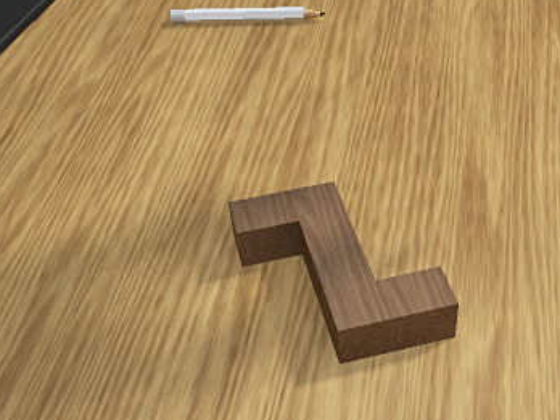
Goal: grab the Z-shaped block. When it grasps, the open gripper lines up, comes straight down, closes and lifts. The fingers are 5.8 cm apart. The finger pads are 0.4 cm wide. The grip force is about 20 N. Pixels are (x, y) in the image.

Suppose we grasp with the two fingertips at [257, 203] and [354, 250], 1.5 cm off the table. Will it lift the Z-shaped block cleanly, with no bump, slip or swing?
No.
